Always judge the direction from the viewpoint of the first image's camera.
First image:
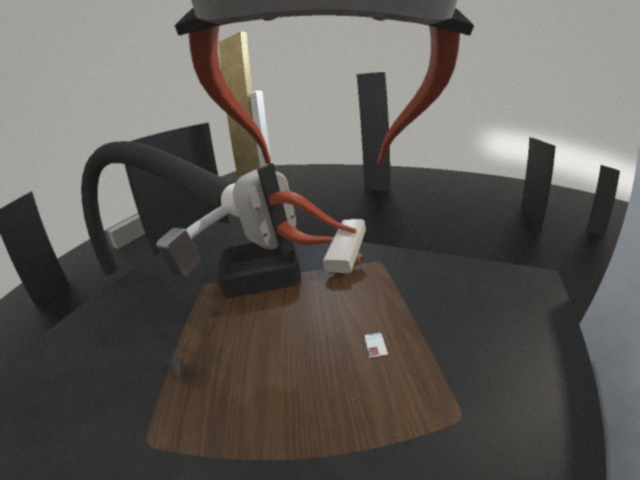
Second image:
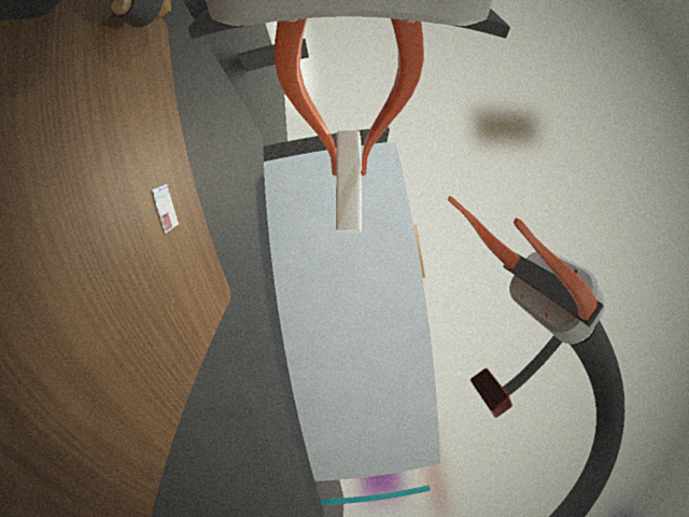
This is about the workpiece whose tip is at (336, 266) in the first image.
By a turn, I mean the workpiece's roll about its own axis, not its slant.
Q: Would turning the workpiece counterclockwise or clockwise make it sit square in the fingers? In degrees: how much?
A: clockwise, 5°
